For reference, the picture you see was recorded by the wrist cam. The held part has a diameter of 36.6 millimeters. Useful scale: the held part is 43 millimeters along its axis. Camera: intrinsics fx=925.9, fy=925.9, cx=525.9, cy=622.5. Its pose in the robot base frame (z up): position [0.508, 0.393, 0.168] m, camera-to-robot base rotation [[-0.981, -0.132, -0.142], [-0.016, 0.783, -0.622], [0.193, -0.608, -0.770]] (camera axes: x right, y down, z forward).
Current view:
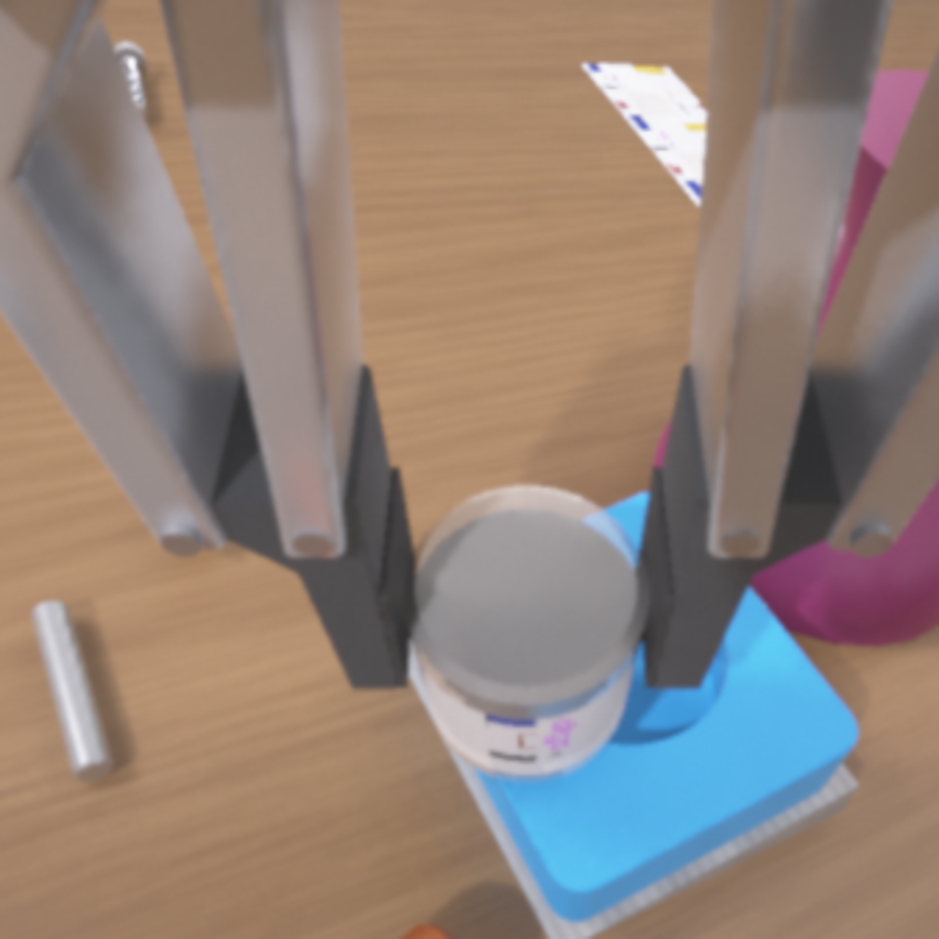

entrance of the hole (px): [624, 650]
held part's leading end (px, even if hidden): [527, 690]
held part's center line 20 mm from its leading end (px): [526, 647]
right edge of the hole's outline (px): [728, 660]
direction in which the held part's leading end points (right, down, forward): [0.00, 0.43, 0.90]
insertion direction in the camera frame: [0.00, 0.53, 0.85]
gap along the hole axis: 2 mm
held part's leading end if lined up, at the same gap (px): [625, 645]
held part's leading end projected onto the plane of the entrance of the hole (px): [527, 695]

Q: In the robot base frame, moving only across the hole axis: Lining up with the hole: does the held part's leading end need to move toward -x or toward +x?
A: -x

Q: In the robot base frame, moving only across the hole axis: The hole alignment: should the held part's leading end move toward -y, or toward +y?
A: -y

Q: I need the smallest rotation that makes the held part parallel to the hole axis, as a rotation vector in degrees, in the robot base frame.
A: [7, 0, -1]

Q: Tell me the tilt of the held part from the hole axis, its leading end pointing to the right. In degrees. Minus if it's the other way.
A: -1

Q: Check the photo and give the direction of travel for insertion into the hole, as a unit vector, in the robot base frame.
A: [-0.19, -0.11, -0.98]

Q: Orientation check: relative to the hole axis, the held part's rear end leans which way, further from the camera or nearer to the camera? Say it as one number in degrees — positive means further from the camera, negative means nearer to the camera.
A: -7

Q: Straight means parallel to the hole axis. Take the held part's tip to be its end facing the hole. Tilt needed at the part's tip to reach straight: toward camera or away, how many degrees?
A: Toward, 7°

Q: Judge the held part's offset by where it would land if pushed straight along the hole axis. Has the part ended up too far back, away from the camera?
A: No

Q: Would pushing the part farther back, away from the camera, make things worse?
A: No
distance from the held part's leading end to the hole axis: 22 mm
